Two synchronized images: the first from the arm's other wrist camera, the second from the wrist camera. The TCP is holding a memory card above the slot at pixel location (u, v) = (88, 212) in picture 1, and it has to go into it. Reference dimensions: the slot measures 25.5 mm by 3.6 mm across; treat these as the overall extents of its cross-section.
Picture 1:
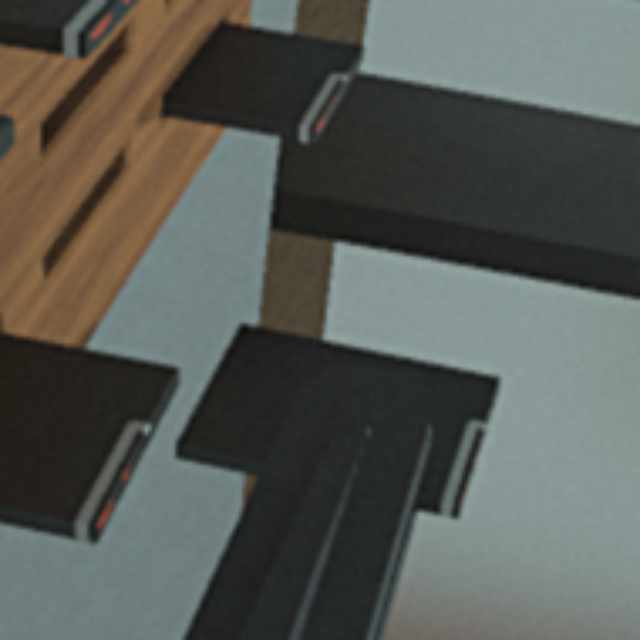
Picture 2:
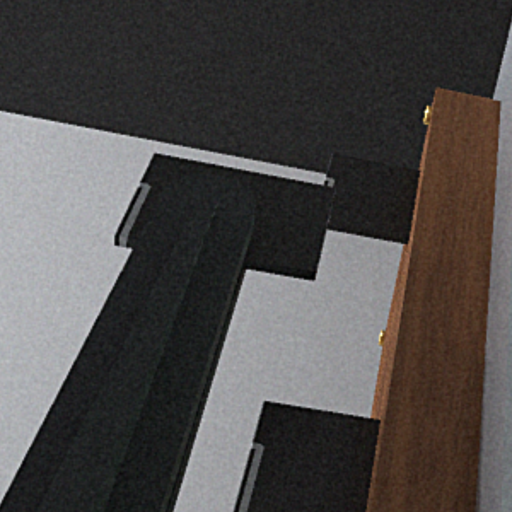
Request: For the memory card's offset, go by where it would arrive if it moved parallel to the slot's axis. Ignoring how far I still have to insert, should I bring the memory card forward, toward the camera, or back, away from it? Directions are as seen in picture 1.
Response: I should bring it forward.
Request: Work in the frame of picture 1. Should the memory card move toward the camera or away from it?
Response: toward
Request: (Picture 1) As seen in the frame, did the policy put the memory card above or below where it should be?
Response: Below
